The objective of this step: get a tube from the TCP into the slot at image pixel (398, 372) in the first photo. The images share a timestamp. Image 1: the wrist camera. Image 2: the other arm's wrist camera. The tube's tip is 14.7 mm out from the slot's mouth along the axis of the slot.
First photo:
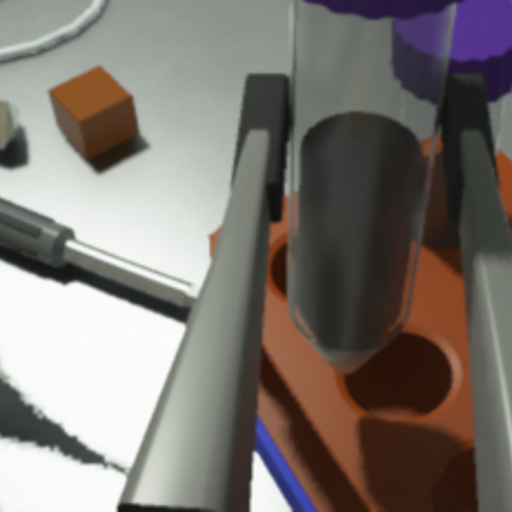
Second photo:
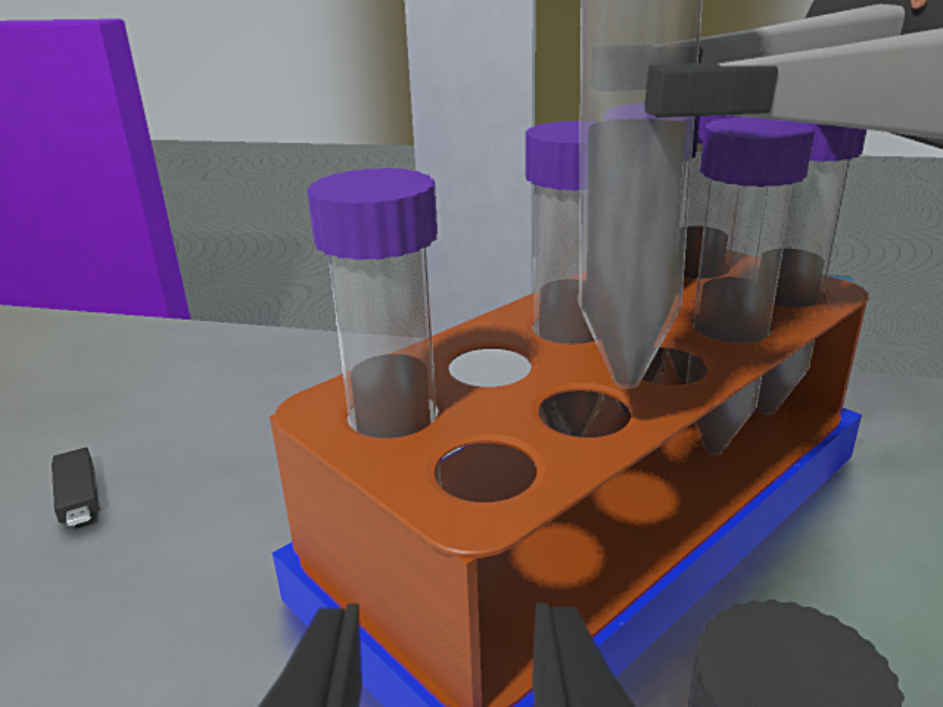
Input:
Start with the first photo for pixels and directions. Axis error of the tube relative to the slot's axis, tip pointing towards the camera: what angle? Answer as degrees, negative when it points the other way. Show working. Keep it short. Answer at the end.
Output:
If it were straight, the tube would be seen about 33° from end-on
It's seen about 34° from end-on
Its tail end leans 34 - 33 = 1° further from the camera, so its tip points nearer to the camera
Final answer: 1
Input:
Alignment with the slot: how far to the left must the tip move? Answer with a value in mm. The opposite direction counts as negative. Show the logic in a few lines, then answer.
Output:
Tip at [344, 362], slot at [398, 372]
Gap along the axis ≈ 14.7 mm
Pushed straight in, it lands at [344, 395]
Its miss has a component of 53.0 px to the left
Scale that way ≈ 4.21 px/mm
Offset = 53.0 / 4.21 = 12.6 mm
Final answer: -12.6
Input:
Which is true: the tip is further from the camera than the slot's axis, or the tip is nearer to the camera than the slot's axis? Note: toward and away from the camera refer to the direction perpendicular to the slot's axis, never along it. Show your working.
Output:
The first photo: tip at [344, 362], slot at [398, 372]
The second photo: tip at [626, 383], slot at [584, 409]
Let g be the gap along the axis, d the offset away from the first photo's camera, and s the offset to the right in the first photo
s ≈ -12.6 mm
In the first photo it looks 1.6 mm out along the axis: 0.54 g + 0.84 d + 0.04 s = 1.6
In the second photo it looks 7.4 mm out along the axis: 0.85 g - 0.18 d + 0.5 s = 7.4
Solving: g = 14.7 mm, d = -6.9 mm
Final answer: nearer
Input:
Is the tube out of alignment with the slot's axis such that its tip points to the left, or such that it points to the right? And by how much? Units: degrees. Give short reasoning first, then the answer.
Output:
Tip at [344, 362]
50 mm back along its center line: [356, 214]
If it were straight, that would be at [341, 216]
The difference has a component of 14.5 px to the right
At about 5.38 px/mm, that's 14.5 / 5.38 = 2.7 mm
Its tail end leans asin(2.7 / 50) = 3° that way, so its tip points to the left
Final answer: left, 3°
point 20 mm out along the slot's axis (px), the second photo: [587, 347]
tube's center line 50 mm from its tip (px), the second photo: [633, 196]
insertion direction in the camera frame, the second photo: [0.03, 0.88, 0.47]
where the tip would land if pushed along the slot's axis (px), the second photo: [623, 429]
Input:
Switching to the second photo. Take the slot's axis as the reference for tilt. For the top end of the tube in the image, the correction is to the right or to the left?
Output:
right
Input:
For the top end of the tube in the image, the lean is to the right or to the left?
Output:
left
